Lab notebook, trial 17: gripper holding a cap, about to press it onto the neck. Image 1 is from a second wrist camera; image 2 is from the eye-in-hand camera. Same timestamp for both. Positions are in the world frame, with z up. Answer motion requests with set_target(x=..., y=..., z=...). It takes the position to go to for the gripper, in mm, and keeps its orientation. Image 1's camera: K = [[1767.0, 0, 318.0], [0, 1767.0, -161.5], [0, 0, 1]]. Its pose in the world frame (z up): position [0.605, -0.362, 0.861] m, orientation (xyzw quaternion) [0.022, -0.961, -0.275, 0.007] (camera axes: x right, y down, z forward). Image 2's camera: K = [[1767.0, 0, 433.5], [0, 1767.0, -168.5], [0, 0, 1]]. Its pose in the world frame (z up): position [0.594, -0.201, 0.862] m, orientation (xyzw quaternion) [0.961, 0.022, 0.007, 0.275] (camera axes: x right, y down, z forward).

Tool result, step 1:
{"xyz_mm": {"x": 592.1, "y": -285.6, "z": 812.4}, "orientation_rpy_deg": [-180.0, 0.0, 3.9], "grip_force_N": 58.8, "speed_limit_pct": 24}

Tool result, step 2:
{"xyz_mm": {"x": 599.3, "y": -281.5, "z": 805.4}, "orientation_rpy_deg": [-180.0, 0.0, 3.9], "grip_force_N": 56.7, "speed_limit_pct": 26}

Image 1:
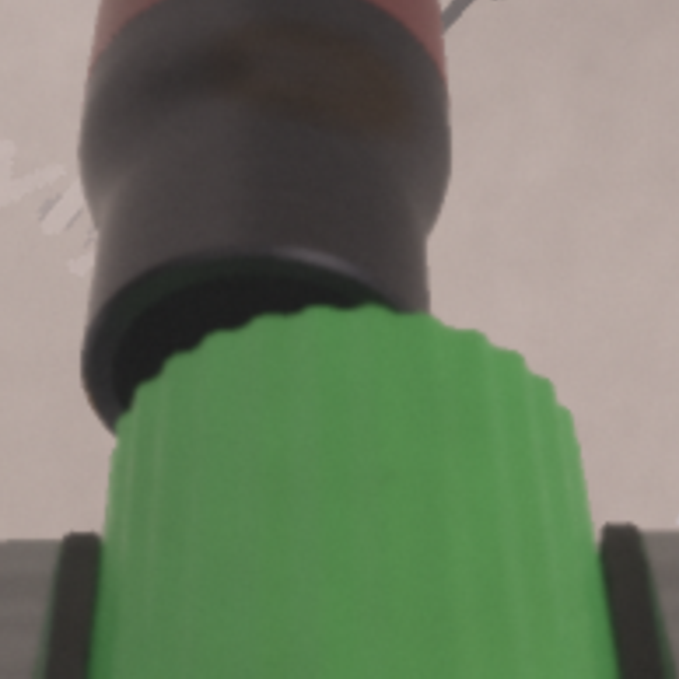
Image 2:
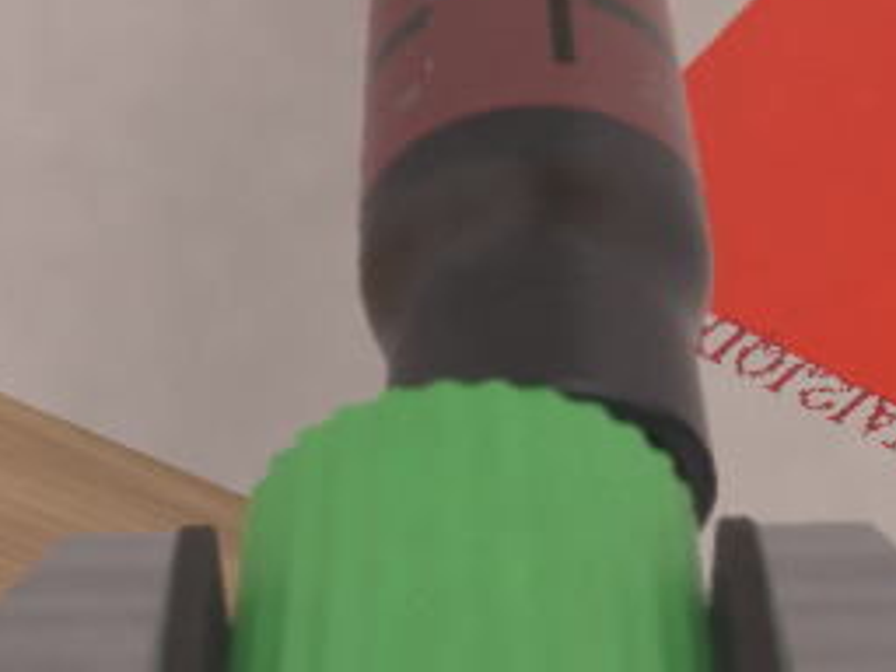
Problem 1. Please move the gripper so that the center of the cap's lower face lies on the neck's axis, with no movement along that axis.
set_target(x=604.1, y=-283.5, z=805.4)
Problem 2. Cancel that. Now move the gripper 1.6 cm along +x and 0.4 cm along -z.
set_target(x=615.3, y=-281.5, z=801.4)
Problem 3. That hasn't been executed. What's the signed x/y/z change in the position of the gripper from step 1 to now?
{"x": 7.2, "y": 4.1, "z": -7.0}
